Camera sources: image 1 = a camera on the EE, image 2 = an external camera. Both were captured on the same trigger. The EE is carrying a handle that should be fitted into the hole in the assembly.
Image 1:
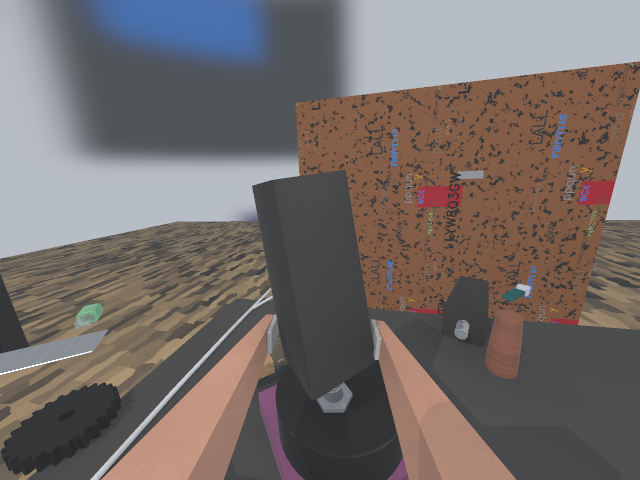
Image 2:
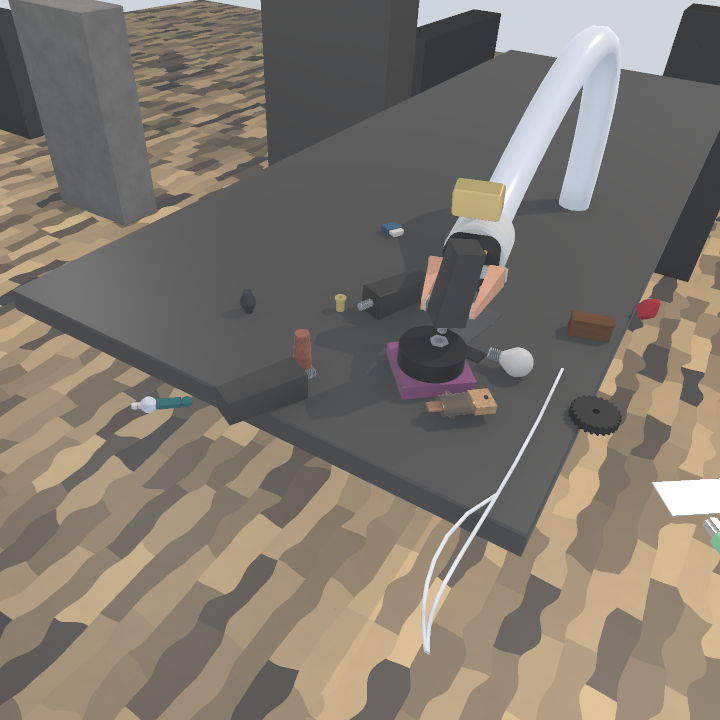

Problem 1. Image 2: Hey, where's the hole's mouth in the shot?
(439, 340)
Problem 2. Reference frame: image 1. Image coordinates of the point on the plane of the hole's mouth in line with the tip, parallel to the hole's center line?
(332, 400)
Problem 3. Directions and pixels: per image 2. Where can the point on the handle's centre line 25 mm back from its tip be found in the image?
(447, 311)
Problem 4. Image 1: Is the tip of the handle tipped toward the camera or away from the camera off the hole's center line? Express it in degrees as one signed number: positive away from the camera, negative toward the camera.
0
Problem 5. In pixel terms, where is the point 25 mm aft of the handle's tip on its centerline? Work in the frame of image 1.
(324, 341)
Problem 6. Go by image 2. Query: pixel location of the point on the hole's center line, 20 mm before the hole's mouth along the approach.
(441, 324)
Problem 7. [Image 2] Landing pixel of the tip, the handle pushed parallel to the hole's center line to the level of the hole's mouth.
(440, 338)
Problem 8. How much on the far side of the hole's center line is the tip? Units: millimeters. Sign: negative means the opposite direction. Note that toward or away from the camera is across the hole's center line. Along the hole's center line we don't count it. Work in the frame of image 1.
-4
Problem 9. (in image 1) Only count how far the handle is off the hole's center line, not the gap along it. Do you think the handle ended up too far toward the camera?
Yes
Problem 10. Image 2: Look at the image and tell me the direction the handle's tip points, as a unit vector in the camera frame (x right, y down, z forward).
[-0.16, 0.74, 0.65]
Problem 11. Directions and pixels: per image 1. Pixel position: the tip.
(332, 384)
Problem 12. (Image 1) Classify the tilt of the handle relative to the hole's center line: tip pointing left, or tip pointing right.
Right
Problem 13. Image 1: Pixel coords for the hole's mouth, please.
(333, 393)
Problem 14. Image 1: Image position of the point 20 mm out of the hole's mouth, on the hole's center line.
(332, 361)
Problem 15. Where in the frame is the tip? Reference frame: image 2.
(441, 330)
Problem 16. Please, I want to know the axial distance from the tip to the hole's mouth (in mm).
9
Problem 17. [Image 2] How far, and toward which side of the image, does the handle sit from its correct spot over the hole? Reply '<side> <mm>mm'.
right 1mm
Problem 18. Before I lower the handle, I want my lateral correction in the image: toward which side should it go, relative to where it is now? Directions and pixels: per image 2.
The left.
